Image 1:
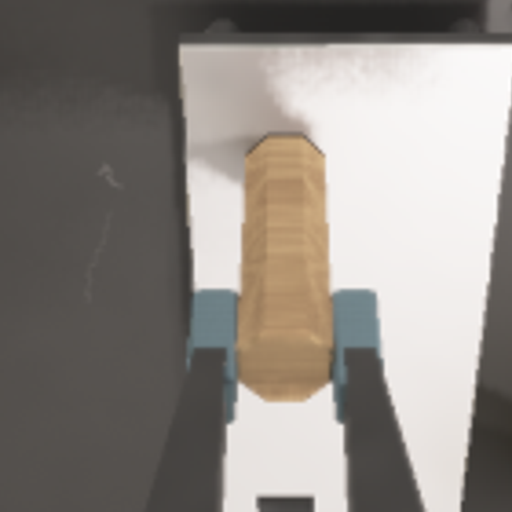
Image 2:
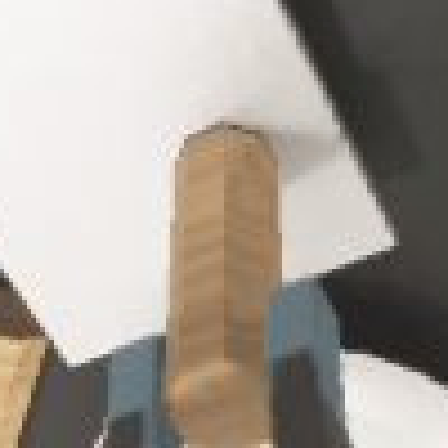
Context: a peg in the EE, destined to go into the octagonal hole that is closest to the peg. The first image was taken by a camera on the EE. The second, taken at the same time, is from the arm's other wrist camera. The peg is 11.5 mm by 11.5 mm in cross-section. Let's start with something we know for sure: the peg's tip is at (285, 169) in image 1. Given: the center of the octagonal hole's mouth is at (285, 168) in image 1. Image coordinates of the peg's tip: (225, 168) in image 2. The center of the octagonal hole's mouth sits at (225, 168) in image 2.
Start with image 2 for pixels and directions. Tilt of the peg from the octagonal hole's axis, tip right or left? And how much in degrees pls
0 deg

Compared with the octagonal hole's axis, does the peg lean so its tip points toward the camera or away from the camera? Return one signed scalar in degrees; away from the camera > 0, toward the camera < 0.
0
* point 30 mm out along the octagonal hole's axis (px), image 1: (286, 294)
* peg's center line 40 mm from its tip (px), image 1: (285, 345)
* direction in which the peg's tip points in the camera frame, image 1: [0.00, -0.63, 0.78]
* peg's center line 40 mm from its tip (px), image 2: (226, 385)
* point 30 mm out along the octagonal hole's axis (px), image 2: (224, 322)
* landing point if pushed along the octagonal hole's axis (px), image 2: (225, 168)
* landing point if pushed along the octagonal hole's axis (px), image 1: (285, 168)
